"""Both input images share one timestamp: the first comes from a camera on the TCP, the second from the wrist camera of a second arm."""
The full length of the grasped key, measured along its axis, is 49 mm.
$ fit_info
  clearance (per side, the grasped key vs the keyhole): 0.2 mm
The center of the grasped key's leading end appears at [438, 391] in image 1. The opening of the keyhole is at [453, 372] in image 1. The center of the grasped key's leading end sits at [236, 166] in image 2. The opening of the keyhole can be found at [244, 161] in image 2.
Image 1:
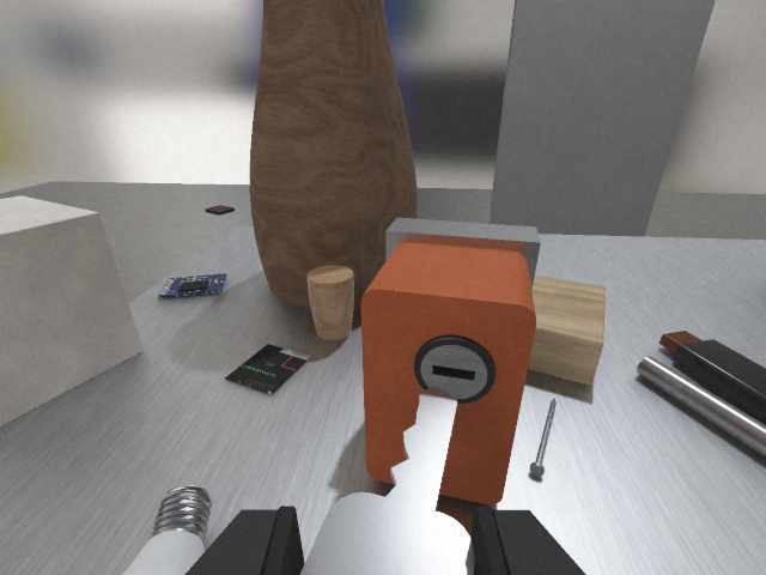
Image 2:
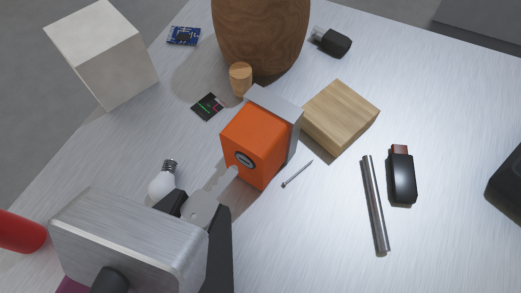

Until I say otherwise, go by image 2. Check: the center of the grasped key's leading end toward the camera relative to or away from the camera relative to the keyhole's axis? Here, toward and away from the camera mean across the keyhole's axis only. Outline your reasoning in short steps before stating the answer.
Image 2: tip at [236, 166], keyhole at [244, 161]
Image 1: tip at [438, 391], keyhole at [453, 372]
Let g be the gap along the axis, d the offset away from image 2's camera, and s the offset to the right in image 2
s ≈ -2.2 mm
In image 2 it looks 6.4 mm out along the axis: 0.94 g + 0.33 d = 6.4
In image 1 it looks 4.5 mm out along the axis: 0.6 g + 0.77 d + 0.2 s = 4.5
Solving: g = 6.3 mm, d = 1.5 mm
Answer: Away
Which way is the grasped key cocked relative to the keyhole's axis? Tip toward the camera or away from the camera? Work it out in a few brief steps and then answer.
If it were straight, the grasped key would be seen about 72° from end-on
It's seen about 76° from end-on
Its tail end leans 76 - 72 = 4° away from the camera, so its tip points toward the camera
Answer: Toward
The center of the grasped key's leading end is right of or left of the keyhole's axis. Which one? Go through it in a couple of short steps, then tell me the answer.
Tip at [236, 166], keyhole at [244, 161]
Gap along the axis ≈ 6.3 mm
Pushed straight in, it lands at [241, 159]
Its miss has a component of 3.1 px left
Scale that way ≈ 1.4 px/mm
Offset = 3.1 / 1.4 = 2.2 mm
Answer: Left
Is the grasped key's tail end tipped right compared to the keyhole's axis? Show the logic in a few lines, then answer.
Tip at [236, 166]
30 mm back along its center line: [208, 199]
If it were straight, that would be at [209, 199]
The difference has a component of 1.4 px left
At about 1.48 px/mm, that's 1.4 / 1.48 = 0.9 mm
Its tail end leans asin(0.9 / 30) = 2° that way, so its tip points right
Answer: No
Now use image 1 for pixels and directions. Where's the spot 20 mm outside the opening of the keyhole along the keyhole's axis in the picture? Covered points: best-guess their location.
[442, 439]
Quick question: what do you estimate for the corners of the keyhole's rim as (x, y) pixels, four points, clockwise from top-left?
[432, 365], [475, 371], [474, 380], [432, 374]
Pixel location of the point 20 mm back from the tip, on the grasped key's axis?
[416, 470]
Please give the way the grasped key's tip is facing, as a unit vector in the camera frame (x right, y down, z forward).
[0.29, -0.47, 0.83]
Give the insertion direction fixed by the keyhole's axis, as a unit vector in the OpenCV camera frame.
[0.25, -0.43, 0.87]
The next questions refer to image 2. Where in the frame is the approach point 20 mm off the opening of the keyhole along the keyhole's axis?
[227, 182]
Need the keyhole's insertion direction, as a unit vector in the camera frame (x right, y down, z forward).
[0.56, -0.73, 0.39]
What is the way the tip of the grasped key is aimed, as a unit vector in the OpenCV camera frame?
[0.60, -0.72, 0.33]
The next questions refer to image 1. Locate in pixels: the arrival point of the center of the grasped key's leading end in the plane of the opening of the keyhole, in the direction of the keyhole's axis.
[441, 373]
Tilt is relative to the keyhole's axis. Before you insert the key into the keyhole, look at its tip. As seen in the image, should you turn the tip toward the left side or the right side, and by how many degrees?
The left side, 3 degrees
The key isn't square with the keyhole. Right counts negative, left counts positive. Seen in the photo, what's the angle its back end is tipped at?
3°
